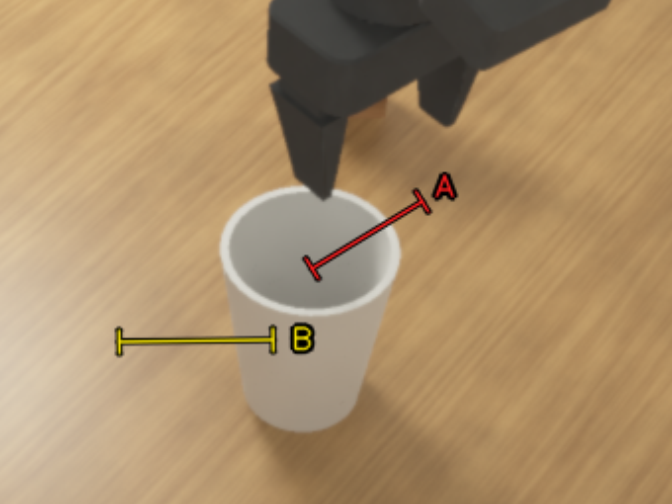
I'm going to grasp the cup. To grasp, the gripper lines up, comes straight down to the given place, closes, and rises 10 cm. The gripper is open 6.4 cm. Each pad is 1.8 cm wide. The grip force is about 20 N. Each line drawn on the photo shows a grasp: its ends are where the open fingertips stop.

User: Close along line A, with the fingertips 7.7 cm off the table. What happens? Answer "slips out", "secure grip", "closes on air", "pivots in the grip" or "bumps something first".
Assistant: secure grip
